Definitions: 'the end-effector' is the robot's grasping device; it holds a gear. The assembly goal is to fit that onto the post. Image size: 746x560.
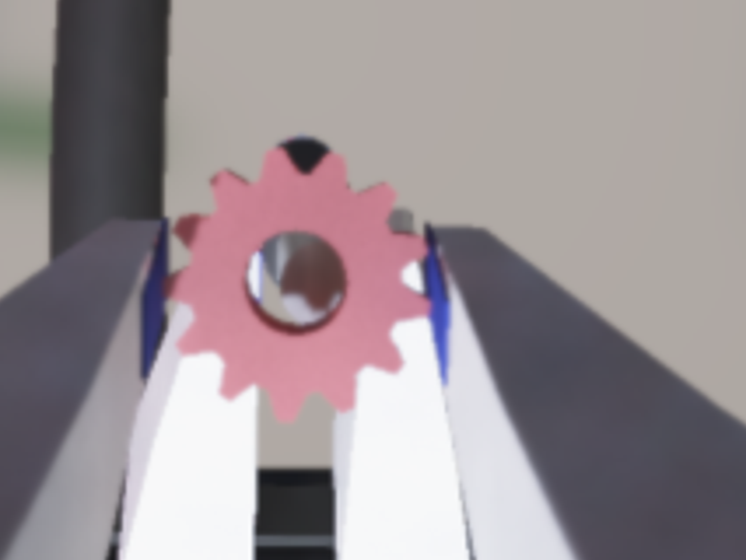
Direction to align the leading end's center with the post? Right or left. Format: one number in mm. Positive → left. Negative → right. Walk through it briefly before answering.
Leading end at (298, 274), post at (324, 284)
Gap along the axis ≈ 3.0 mm
Pushed straight on, it lands at (297, 269)
Its miss has a component of 26.4 px left
Scale that way ≈ 6.73 px/mm
Offset = 26.4 / 6.73 = 3.9 mm
Final answer: -3.9

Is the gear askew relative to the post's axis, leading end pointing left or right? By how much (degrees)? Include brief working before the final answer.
Leading end at (298, 274)
10 mm back along its center line: (296, 279)
If it were straight, that would be at (300, 291)
The difference has a component of 3.8 px left
At about 7.25 px/mm, that's 3.8 / 7.25 = 0.5 mm
Its tail end leans asin(0.5 / 10) = 3° that way, so its leading end points right
Final answer: right, 3 deg

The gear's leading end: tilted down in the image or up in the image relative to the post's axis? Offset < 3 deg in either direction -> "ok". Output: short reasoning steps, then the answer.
Leading end at (298, 274)
10 mm back along its center line: (296, 279)
If it were straight, that would be at (300, 291)
The difference has a component of 11.0 px up in the image
At about 7.21 px/mm, that's 11.0 / 7.21 = 1.5 mm
Its tail end leans asin(1.5 / 10) = 9° that way, so its leading end points down in the image
Final answer: down

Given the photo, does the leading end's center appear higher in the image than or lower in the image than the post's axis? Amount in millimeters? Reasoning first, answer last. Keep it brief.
Leading end at (298, 274), post at (324, 284)
Gap along the axis ≈ 3.0 mm
Pushed straight on, it lands at (297, 269)
Its miss has a component of 15.2 px up in the image
Scale that way ≈ 6.69 px/mm
Offset = 15.2 / 6.69 = 2.3 mm
Final answer: higher, 2.3 mm

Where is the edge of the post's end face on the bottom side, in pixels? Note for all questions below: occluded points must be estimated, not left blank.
(324, 329)

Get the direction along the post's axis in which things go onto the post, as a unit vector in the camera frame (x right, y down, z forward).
[-0.01, -0.02, 1.00]

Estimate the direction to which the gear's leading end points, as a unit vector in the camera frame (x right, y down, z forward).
[0.04, 0.13, 0.99]

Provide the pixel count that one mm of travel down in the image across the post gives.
6.7

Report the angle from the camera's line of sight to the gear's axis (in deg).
4 deg

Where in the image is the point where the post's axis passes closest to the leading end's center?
(325, 289)
